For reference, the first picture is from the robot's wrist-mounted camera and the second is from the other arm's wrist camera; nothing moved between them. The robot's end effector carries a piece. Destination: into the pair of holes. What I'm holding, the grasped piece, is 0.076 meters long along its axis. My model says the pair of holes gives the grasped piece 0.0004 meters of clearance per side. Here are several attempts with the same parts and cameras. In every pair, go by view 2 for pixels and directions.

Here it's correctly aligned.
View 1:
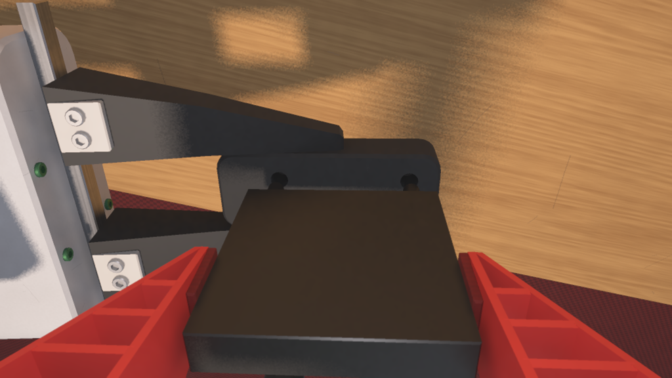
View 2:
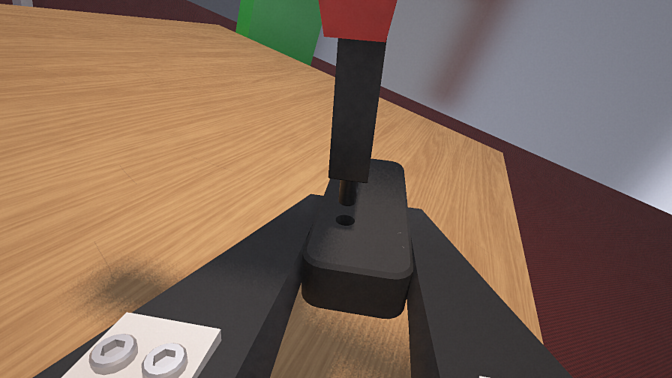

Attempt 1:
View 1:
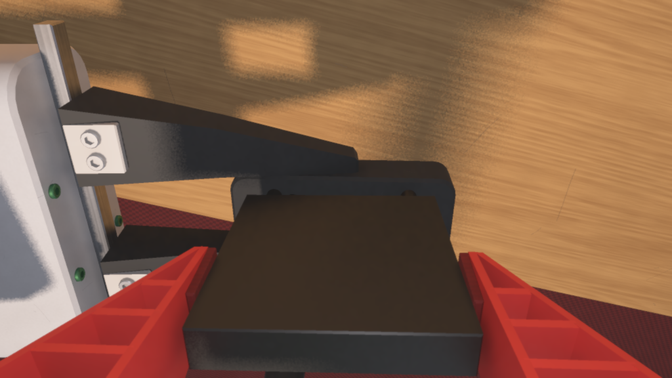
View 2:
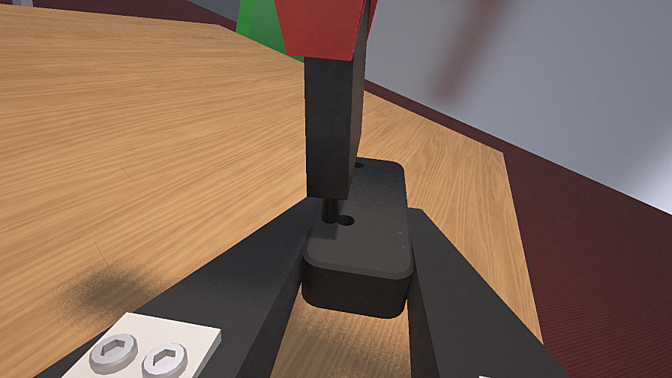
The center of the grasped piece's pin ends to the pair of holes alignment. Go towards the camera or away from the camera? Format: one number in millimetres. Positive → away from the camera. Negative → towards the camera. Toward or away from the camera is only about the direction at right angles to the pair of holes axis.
+5.7

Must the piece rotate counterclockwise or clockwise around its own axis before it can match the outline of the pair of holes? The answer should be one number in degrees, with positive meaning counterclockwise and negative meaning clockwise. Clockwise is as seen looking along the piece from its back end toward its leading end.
-1
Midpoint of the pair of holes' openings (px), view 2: [352, 188]
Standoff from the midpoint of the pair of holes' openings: 2.9 mm

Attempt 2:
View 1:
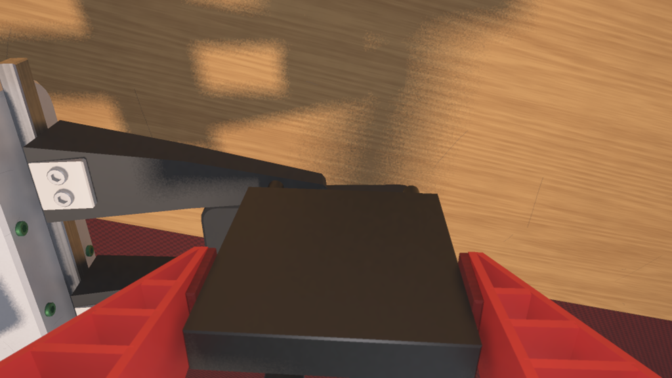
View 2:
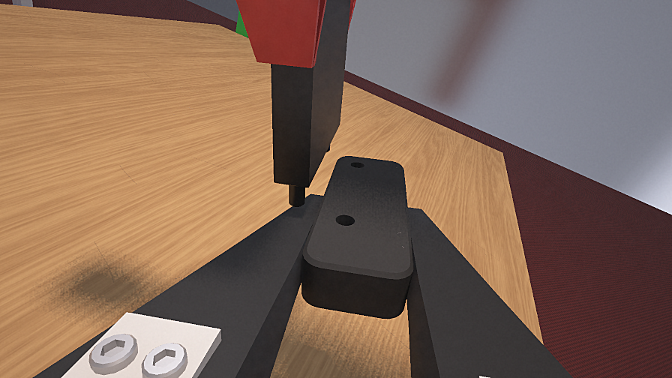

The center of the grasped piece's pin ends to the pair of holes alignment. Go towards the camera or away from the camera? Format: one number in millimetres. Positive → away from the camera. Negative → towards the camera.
-7.7

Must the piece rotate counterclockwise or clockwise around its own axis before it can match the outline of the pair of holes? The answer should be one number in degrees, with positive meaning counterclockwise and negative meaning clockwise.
+1
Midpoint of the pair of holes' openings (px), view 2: [352, 188]
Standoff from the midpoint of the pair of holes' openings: 1.5 mm

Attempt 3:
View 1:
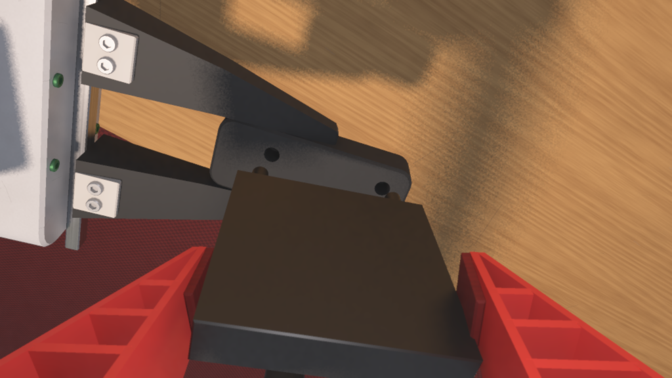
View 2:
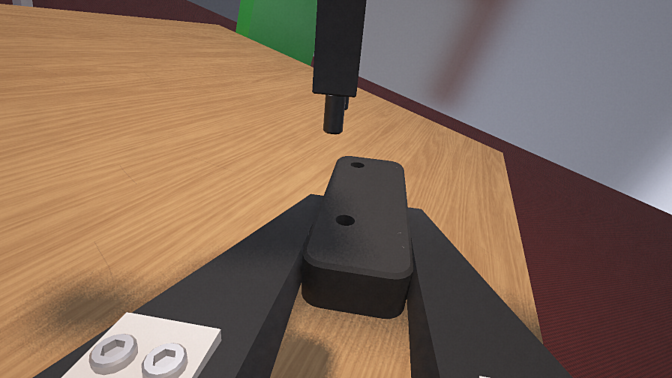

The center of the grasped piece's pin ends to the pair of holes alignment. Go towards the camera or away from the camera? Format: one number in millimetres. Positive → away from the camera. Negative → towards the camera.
-0.1

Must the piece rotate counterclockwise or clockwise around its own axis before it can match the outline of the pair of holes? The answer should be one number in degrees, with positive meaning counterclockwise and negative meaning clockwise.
-4
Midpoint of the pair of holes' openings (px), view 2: [352, 188]
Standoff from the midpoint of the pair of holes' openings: 26.7 mm

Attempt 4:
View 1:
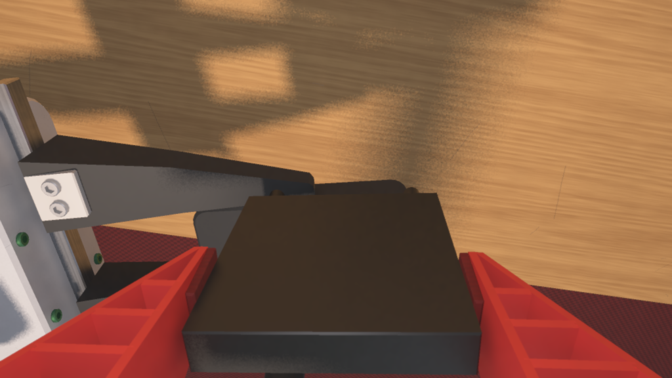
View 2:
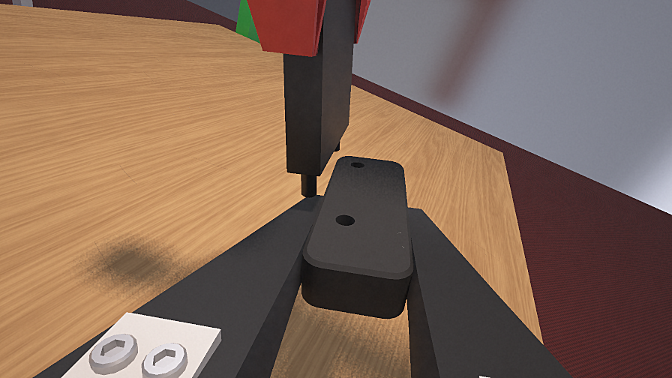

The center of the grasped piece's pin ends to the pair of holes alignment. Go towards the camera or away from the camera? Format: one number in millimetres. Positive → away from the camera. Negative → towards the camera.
-12.4

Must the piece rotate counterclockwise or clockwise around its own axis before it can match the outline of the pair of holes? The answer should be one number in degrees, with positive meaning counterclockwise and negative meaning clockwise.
+2
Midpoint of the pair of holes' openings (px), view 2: [352, 188]
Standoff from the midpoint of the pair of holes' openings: 1.3 mm

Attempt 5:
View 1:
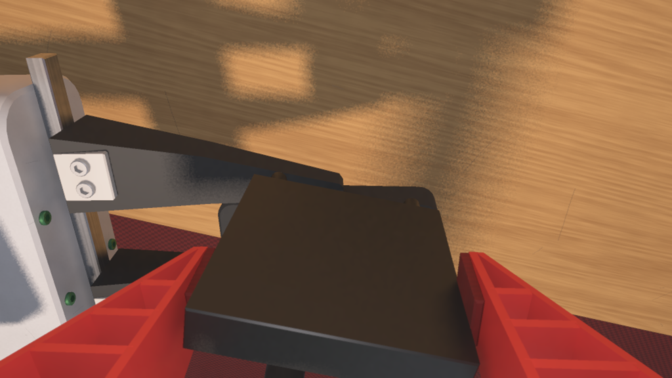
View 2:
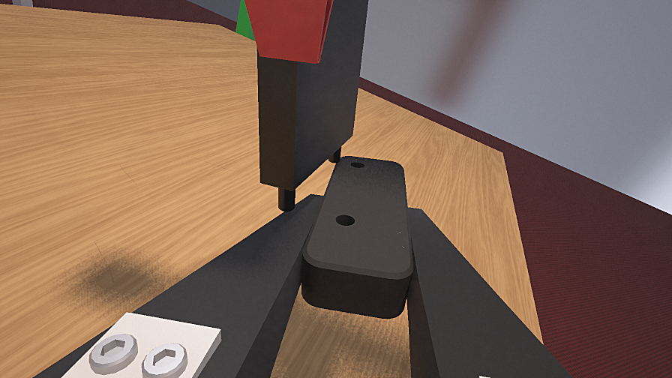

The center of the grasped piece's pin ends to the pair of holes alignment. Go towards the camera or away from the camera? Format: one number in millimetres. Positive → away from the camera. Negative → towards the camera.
-2.7

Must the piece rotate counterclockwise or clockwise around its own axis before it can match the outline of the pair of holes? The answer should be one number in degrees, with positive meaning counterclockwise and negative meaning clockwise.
+11
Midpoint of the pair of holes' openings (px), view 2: [352, 188]
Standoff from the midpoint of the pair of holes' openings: 0.4 mm
